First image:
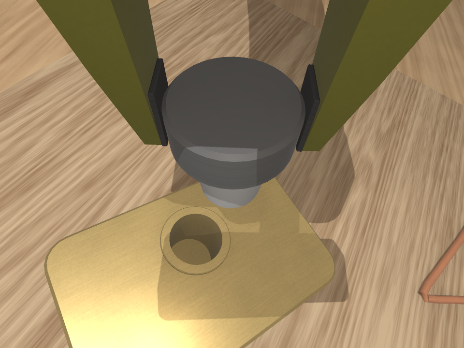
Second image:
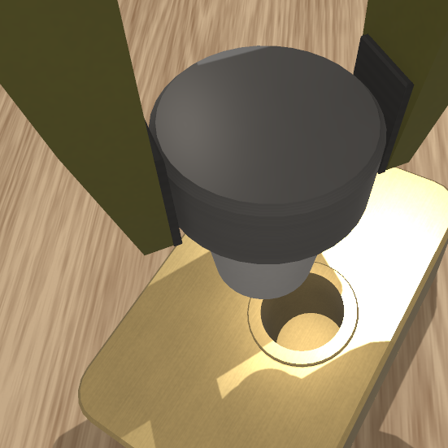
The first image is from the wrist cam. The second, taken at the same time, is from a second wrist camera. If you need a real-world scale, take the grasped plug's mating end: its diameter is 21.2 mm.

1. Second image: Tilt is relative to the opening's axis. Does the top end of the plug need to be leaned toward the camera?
Yes
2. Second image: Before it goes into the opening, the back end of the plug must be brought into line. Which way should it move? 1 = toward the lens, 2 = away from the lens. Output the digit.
1
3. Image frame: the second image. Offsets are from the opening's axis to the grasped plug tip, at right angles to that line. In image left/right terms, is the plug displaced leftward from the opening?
Yes
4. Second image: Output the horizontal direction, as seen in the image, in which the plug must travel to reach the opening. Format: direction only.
right
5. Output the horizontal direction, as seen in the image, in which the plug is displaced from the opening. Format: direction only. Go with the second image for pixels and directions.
left
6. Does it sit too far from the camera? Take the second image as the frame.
No.
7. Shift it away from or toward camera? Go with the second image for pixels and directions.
Away
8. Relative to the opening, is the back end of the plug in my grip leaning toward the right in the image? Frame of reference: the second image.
Yes
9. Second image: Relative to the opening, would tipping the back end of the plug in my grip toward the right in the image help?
No
